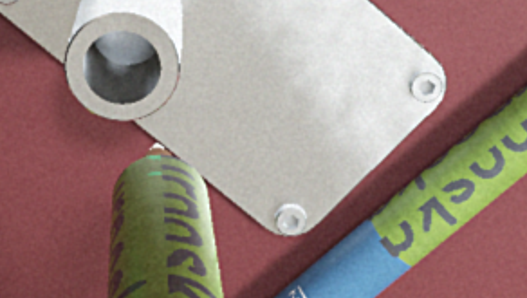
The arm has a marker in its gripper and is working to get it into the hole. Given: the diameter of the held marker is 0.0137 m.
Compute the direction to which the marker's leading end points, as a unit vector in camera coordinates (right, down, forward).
[-0.02, -0.24, 0.97]

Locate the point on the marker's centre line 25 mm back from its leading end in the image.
[160, 206]

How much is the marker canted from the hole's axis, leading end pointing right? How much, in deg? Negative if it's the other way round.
-2.0

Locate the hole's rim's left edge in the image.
[83, 63]

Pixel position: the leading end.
[157, 147]

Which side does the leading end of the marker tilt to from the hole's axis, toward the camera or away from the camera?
Away

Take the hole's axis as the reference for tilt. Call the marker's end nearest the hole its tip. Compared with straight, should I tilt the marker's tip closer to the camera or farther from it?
Closer to the camera.

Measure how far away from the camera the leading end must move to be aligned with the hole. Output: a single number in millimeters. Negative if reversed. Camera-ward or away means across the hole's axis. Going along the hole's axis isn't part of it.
-2.7

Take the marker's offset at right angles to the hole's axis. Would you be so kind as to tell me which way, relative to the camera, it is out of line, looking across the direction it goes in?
Away from the camera

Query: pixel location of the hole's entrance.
[122, 67]

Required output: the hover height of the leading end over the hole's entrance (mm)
27.9 mm
